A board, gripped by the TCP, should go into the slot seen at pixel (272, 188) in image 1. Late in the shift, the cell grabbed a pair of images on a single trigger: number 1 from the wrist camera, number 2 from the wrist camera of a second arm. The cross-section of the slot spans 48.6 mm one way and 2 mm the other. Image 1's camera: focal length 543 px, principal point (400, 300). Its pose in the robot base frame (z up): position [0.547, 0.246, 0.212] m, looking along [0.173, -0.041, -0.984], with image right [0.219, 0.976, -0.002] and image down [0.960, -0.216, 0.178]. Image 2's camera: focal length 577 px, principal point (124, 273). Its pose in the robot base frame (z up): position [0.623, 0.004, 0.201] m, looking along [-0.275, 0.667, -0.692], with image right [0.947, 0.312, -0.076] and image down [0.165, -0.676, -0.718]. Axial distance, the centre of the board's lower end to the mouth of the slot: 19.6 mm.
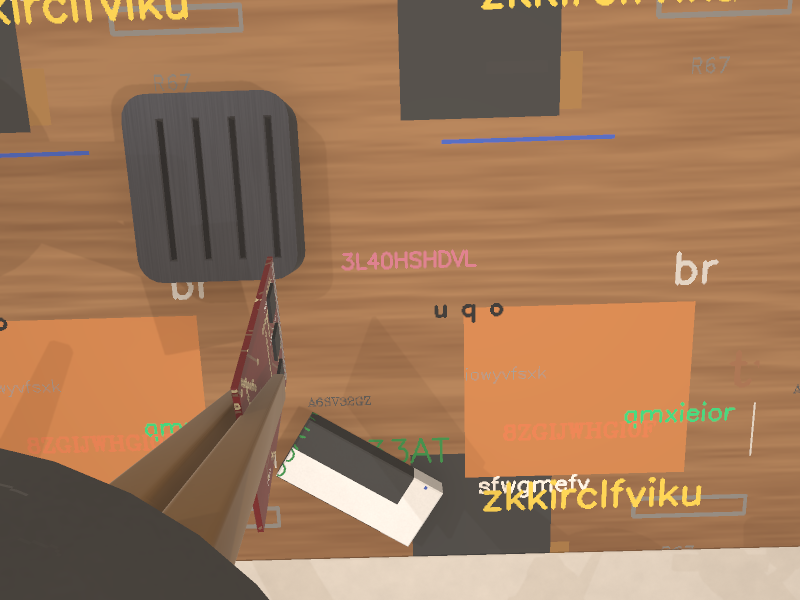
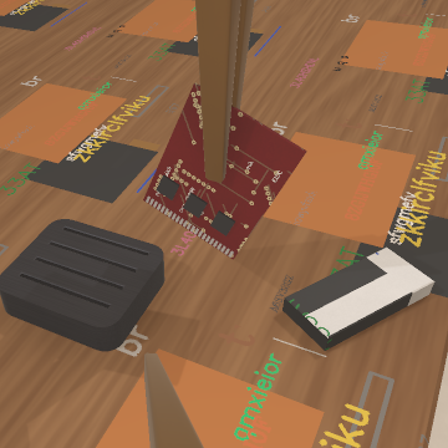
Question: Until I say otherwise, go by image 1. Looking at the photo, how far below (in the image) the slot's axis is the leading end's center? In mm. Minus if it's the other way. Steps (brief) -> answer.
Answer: Leading end at (277, 321), slot at (272, 188)
Gap along the axis ≈ 19.6 mm
Pushed straight in, it lands at (289, 309)
Its miss has a component of 121.6 px down in the image
Scale that way ≈ 2.79 px/mm
Offset = 121.6 / 2.79 = 43.6 mm
Final answer: 43.6

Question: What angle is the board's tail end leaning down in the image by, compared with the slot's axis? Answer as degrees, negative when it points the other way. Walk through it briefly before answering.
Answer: Leading end at (277, 321)
30 mm back along its center line: (266, 380)
If it were straight, that would be at (253, 344)
The difference has a component of 37.5 px down in the image
At about 3.44 px/mm, that's 37.5 / 3.44 = 10.9 mm
Its tail end leans asin(10.9 / 30) = 21° that way, so its leading end points up in the image
Final answer: 21

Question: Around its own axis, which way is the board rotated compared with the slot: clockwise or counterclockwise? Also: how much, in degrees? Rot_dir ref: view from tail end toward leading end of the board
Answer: clockwise, 2°

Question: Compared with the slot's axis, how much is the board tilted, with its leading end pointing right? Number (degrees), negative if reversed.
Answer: -5

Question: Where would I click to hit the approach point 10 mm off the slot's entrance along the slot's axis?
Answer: (265, 187)

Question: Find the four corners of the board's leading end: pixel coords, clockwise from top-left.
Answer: (267, 257), (272, 257), (286, 376), (282, 377)

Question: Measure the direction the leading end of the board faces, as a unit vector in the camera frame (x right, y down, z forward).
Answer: [-0.08, -0.52, 0.85]

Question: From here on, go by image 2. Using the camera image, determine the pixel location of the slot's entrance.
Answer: (104, 240)

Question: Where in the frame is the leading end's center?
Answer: (188, 228)

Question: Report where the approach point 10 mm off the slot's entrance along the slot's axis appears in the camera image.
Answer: (102, 224)

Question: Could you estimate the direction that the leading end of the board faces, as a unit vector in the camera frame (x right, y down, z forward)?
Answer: [-0.28, 0.61, 0.74]

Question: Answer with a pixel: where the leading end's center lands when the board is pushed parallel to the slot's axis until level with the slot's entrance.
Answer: (188, 261)

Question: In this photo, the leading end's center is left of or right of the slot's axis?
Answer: right
